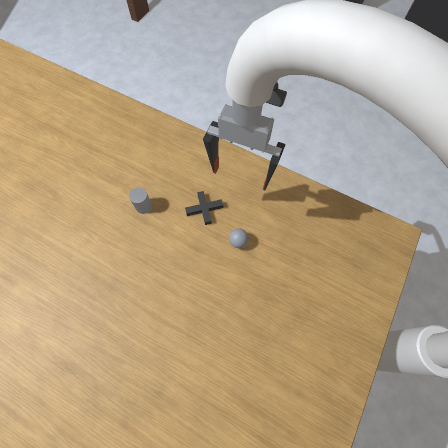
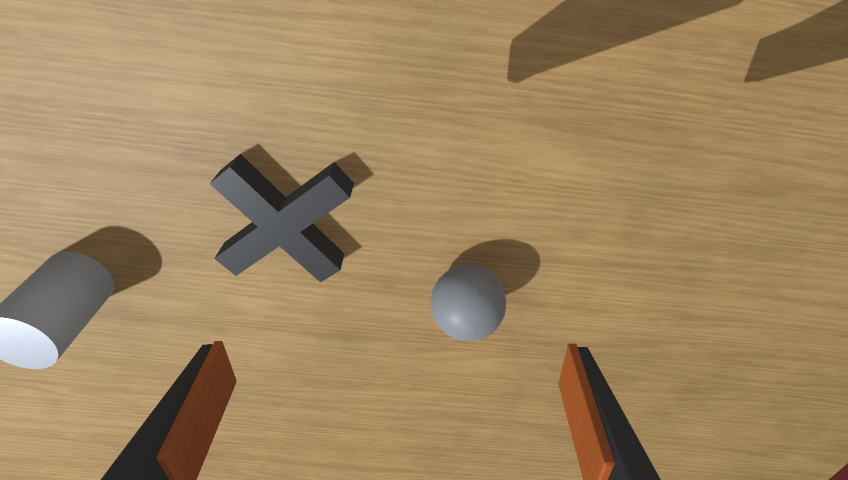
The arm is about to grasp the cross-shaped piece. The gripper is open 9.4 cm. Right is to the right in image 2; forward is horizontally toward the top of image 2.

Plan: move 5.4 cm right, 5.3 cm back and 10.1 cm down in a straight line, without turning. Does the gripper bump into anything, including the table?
No.
